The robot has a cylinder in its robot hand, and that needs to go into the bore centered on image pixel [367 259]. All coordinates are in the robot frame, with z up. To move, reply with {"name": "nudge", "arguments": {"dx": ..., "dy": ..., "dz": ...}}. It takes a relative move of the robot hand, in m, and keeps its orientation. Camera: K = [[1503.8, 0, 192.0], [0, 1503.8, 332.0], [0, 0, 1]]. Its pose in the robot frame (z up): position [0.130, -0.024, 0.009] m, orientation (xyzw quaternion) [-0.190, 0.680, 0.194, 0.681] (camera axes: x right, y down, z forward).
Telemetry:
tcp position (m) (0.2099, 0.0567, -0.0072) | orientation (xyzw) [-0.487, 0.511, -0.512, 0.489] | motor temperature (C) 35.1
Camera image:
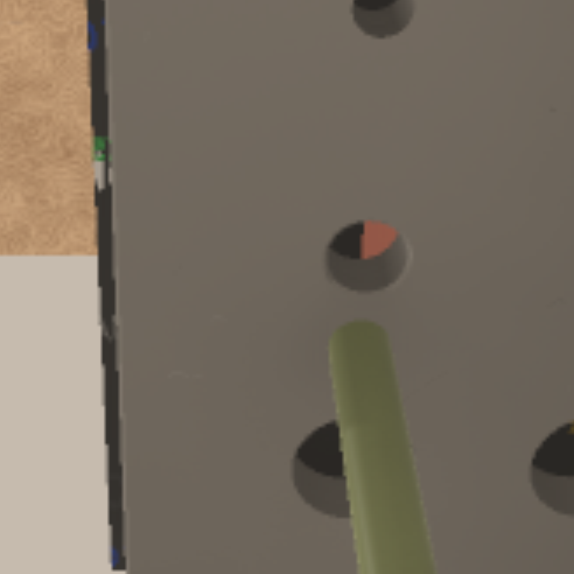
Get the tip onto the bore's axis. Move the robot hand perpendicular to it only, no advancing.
{"name": "nudge", "arguments": {"dx": 0.0000, "dy": -0.0096, "dz": -0.0003}}
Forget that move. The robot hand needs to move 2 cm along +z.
{"name": "nudge", "arguments": {"dx": 0.0000, "dy": 0.0000, "dz": 0.0200}}
